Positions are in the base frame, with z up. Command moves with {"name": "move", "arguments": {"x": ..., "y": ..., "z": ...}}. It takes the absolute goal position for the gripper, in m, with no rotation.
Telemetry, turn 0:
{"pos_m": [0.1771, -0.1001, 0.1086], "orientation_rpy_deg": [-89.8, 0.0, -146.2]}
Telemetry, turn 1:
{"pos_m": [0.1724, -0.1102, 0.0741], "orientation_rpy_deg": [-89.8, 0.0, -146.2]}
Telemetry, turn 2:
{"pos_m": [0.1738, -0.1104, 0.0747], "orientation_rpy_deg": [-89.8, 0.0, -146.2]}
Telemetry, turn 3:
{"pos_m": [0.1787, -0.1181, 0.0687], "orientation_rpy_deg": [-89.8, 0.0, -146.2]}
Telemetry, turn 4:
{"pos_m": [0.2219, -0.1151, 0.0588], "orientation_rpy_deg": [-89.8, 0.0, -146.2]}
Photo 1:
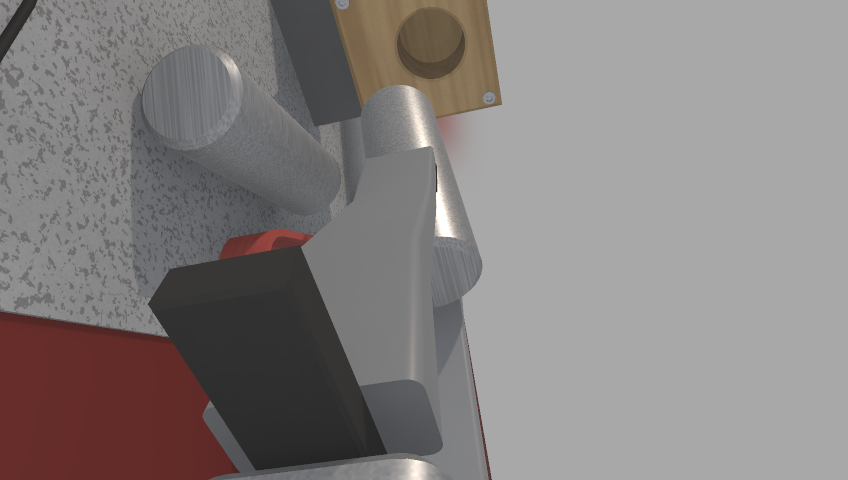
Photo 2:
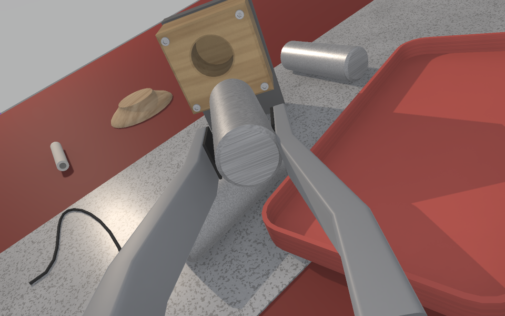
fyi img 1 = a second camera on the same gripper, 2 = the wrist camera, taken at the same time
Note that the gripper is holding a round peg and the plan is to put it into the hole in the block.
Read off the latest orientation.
[-89.8, 0.0, -146.2]

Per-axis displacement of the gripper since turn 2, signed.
[0.0481, -0.0047, -0.0159]
